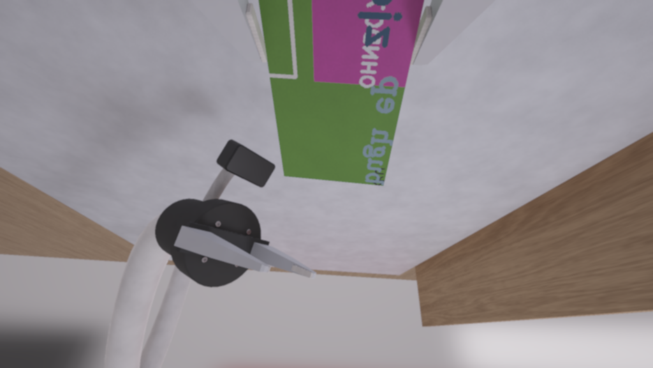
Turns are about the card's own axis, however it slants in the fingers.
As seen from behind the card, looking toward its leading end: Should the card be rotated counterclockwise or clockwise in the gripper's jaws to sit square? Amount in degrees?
5° counterclockwise

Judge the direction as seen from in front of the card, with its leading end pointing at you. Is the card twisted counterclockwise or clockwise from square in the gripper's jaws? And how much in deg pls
5° counterclockwise

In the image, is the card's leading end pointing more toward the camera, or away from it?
away
